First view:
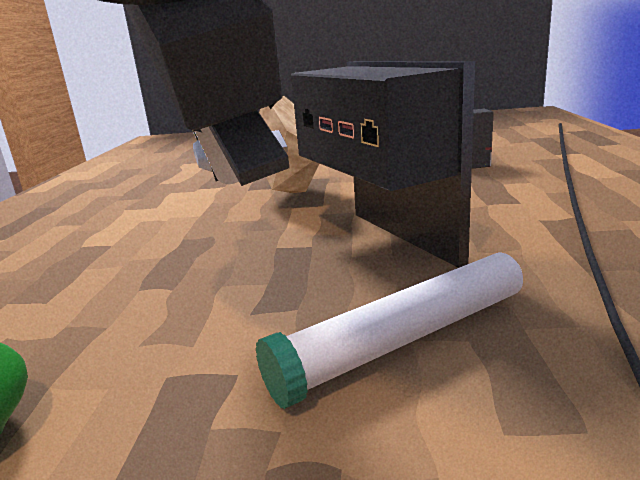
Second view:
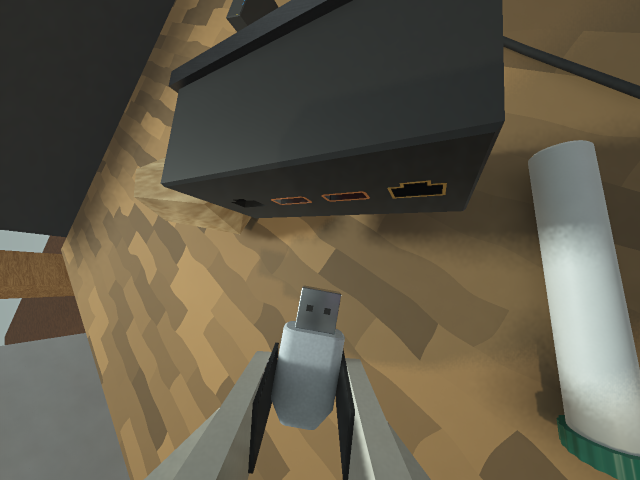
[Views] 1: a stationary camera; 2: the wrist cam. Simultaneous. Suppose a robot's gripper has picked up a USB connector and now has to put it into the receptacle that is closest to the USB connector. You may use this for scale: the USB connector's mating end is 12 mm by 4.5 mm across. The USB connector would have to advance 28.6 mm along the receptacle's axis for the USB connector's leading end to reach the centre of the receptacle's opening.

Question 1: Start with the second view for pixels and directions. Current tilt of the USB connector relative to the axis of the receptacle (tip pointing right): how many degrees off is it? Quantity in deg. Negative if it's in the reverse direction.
5

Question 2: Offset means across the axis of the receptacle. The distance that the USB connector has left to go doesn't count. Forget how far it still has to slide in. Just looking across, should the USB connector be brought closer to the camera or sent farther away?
closer

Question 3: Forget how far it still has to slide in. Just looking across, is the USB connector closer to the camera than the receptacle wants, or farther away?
farther away

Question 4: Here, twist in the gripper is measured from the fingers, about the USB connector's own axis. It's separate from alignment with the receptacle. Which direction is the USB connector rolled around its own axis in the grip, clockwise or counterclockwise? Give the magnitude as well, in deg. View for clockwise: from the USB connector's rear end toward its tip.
0°

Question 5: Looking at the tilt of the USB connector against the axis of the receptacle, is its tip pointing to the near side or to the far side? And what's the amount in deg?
Near side, 2°

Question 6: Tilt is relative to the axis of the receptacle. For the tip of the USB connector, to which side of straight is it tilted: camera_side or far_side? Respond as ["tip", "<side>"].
["tip", "camera_side"]

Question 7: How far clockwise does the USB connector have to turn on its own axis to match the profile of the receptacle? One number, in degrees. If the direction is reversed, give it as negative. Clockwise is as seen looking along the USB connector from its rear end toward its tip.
-28

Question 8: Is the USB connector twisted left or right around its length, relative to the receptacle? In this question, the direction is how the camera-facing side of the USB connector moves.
Right
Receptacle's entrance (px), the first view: (346, 129)
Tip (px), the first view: (283, 142)
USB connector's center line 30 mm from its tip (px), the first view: (215, 152)
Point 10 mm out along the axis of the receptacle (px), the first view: (326, 132)
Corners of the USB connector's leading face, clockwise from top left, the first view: (279, 129), (287, 146), (287, 154), (278, 137)
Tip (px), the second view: (321, 289)
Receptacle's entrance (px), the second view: (345, 196)
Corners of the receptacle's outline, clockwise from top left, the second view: (323, 195), (362, 192), (367, 198), (330, 200)
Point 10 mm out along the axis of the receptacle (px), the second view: (342, 228)
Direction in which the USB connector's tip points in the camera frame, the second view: [0.18, -0.98, 0.08]
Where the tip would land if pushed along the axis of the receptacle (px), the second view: (329, 200)
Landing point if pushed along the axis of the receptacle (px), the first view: (339, 132)
